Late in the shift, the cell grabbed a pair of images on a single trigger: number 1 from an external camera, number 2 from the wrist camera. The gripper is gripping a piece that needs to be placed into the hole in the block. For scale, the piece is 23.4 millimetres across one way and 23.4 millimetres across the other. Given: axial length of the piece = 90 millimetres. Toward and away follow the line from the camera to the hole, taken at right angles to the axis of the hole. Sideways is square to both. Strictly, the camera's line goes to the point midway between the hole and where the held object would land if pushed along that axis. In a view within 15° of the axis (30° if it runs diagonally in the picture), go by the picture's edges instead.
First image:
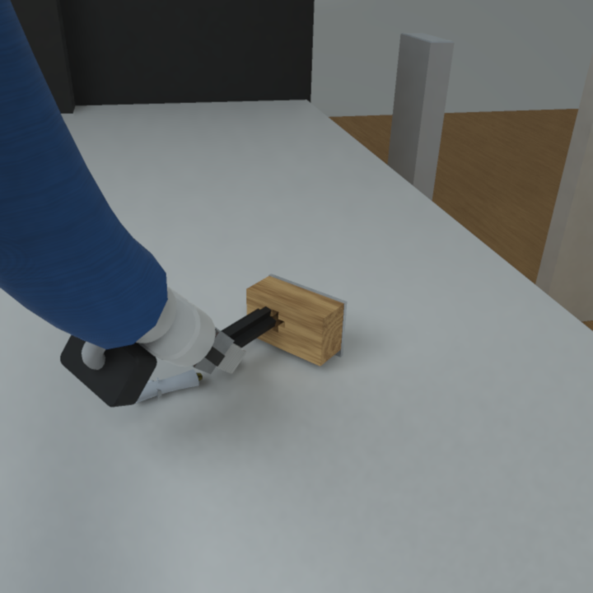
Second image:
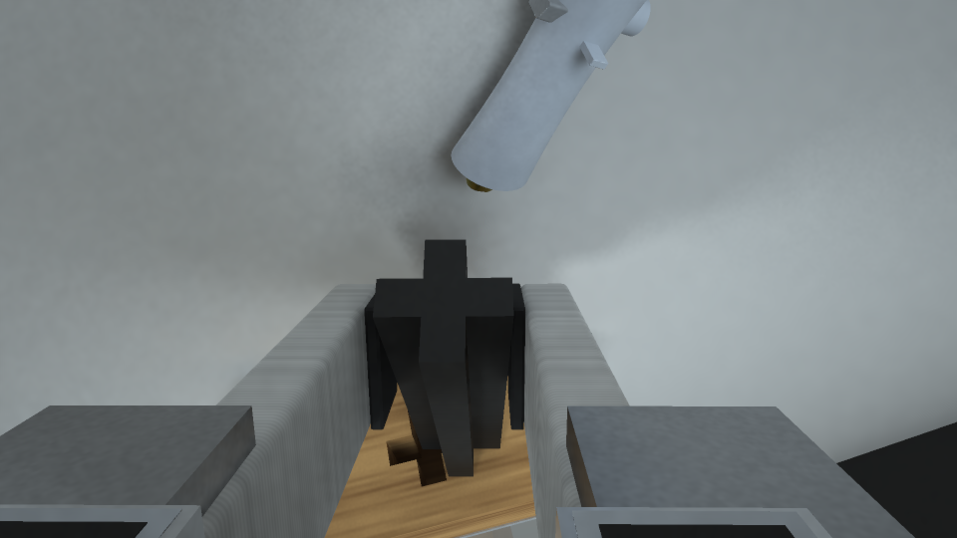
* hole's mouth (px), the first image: (275, 321)
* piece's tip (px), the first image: (266, 317)
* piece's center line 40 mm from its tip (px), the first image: (239, 334)
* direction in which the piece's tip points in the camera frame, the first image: [0.59, -0.37, 0.71]
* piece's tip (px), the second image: (461, 436)
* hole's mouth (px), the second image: (426, 444)
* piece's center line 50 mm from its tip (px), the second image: (454, 379)
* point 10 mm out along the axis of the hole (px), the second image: (423, 435)
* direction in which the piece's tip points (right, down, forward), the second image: [0.01, 0.52, 0.86]
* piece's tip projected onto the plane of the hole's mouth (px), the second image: (461, 436)
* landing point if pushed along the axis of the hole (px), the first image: (266, 317)
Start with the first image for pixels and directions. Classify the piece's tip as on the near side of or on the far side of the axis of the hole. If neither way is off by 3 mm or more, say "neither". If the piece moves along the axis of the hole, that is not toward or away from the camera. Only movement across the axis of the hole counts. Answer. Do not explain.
far side
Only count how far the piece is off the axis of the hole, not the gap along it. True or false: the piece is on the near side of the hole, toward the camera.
False
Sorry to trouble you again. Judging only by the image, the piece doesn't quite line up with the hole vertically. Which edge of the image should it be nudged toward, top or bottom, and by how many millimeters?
Bottom, 8 mm
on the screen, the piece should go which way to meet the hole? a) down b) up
a
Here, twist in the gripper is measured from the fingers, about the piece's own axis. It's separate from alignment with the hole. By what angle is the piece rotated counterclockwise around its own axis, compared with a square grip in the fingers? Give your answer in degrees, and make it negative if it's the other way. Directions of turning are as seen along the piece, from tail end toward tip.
0.7
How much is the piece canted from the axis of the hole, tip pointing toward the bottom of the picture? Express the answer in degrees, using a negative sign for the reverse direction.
0.6
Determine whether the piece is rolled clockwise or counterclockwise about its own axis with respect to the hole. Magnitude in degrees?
clockwise, 13.3°
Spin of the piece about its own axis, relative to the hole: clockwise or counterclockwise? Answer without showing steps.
clockwise
